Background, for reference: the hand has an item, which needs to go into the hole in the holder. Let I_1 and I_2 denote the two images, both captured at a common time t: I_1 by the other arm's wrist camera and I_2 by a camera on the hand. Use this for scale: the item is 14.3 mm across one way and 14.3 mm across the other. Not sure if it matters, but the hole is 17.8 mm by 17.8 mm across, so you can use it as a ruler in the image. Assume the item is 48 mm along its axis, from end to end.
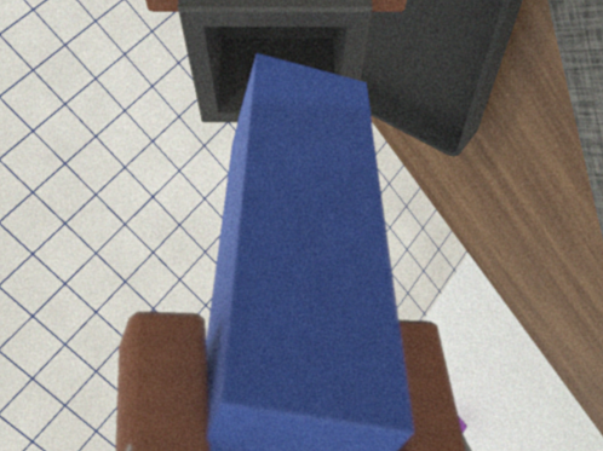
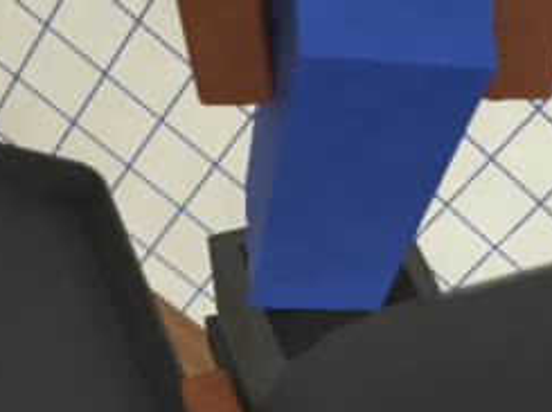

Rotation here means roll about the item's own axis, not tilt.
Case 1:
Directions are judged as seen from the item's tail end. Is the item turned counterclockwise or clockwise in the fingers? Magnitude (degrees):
Counterclockwise, 2 degrees

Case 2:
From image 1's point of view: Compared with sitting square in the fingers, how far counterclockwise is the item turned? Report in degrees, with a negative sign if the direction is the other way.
2

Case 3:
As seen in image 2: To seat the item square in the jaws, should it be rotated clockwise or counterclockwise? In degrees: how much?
Clockwise, 2 degrees

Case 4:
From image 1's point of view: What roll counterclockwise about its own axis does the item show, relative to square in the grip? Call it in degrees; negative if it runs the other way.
2

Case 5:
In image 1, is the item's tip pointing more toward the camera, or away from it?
Away
